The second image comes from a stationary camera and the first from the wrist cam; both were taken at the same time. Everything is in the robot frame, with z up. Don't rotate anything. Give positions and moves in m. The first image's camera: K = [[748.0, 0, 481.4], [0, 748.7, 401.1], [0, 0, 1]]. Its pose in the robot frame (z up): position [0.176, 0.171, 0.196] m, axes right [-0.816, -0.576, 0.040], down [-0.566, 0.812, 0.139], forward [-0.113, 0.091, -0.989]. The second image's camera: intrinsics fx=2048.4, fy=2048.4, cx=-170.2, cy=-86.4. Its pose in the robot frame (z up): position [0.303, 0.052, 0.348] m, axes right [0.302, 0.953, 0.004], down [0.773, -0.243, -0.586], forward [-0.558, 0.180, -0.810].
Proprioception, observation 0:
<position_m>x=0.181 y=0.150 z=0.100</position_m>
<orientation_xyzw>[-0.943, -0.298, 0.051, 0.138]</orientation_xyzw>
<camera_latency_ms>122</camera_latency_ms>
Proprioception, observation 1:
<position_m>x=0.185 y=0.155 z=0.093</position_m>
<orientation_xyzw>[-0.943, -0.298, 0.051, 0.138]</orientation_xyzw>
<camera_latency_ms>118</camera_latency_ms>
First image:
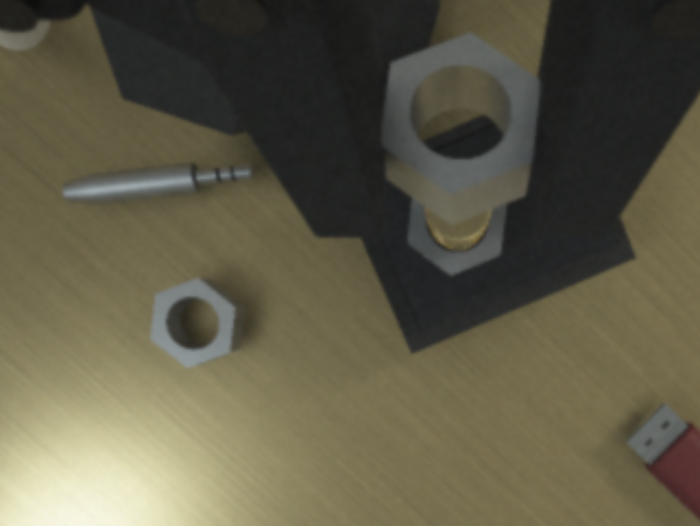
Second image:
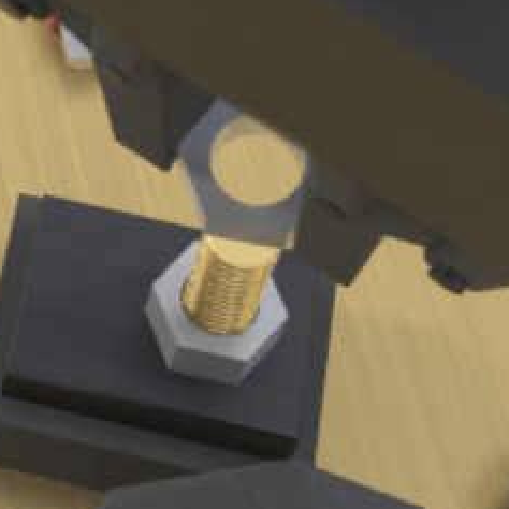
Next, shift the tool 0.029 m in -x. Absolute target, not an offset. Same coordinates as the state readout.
x=0.156 y=0.155 z=0.093
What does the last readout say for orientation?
[-0.943, -0.298, 0.051, 0.138]
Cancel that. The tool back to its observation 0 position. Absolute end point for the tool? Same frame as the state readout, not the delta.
x=0.181 y=0.150 z=0.100
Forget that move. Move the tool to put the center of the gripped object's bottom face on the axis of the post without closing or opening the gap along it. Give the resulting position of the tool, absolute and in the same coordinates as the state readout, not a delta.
x=0.182 y=0.159 z=0.093
